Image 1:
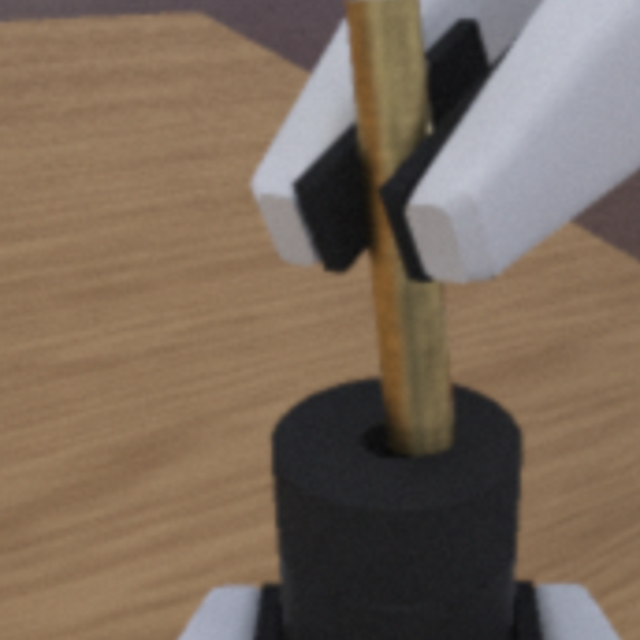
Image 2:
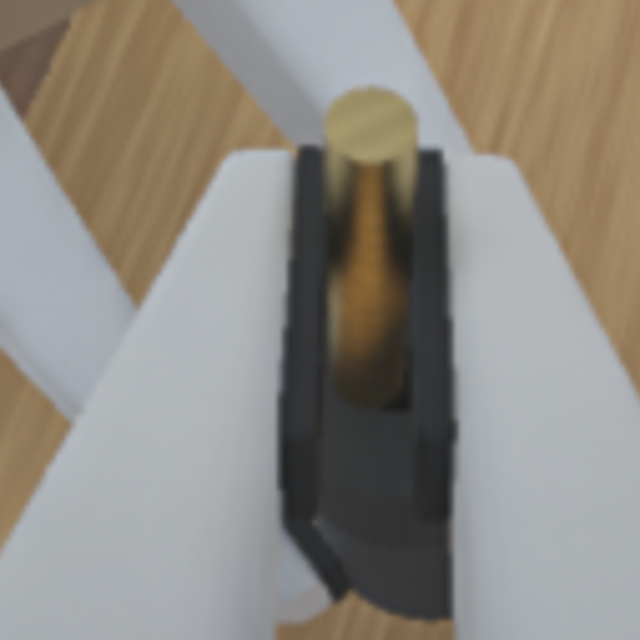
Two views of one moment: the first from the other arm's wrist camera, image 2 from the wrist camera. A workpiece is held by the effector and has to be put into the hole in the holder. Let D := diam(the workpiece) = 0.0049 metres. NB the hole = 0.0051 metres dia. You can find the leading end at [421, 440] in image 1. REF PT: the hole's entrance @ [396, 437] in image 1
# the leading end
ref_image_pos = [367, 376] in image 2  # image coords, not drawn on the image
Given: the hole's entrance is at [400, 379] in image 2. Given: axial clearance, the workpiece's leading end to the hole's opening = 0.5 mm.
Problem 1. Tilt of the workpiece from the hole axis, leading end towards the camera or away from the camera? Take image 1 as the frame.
Towards
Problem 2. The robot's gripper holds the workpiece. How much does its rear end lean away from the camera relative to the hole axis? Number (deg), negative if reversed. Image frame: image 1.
8
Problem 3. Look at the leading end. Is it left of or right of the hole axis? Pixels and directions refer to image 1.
Right
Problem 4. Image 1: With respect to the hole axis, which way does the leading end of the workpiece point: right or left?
Right
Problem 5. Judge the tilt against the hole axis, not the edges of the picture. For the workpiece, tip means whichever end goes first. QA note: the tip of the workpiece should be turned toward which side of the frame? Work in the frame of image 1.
Left
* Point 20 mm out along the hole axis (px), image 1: [394, 176]
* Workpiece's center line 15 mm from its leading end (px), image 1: [403, 237]
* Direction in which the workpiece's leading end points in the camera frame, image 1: [0.09, 0.96, 0.27]
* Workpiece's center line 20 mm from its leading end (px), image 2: [369, 230]
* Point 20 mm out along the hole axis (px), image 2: [358, 216]
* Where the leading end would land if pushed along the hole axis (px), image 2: [368, 380]
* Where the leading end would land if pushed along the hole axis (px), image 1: [421, 446]
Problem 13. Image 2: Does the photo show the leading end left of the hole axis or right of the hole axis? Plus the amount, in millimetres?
2.1 mm left
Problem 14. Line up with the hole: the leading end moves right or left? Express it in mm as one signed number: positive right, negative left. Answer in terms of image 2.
2.1
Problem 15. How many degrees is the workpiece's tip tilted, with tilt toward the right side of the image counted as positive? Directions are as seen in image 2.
-7°
